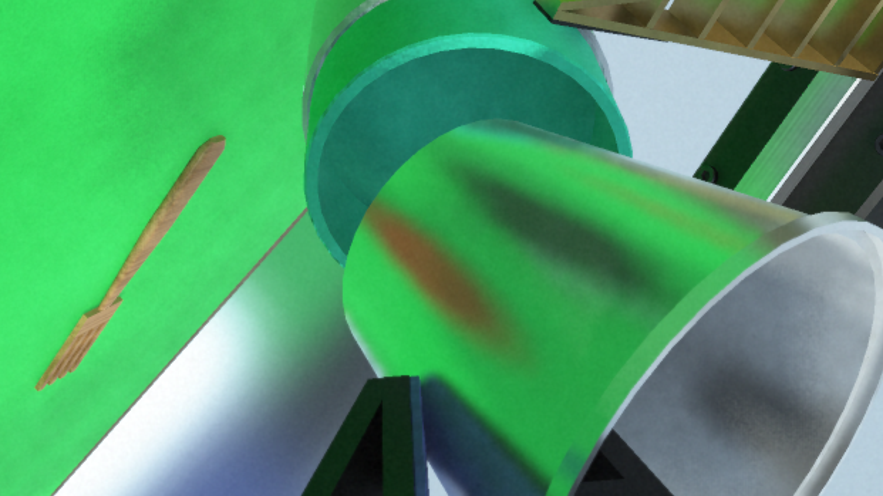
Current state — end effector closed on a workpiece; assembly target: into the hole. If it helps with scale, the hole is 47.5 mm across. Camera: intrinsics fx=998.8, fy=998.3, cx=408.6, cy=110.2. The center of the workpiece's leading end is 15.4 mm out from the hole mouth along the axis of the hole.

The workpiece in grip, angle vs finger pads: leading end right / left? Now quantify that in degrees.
Left, 33°
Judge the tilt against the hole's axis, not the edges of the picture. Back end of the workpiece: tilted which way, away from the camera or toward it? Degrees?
Away from the camera, 6°
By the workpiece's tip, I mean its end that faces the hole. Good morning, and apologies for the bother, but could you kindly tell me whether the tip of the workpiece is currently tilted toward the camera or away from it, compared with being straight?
Toward
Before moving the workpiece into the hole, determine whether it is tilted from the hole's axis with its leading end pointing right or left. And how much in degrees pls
Left, 33°
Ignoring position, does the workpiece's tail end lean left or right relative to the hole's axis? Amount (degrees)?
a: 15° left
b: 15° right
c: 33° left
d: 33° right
d
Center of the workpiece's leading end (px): [458, 244]
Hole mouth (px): [469, 184]
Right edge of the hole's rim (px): [619, 163]
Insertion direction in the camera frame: [-0.04, -0.48, 0.87]
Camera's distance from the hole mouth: 15.7 cm
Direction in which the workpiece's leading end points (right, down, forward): [-0.58, -0.39, 0.71]
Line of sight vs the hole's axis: 34°
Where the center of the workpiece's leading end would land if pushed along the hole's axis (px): [451, 185]
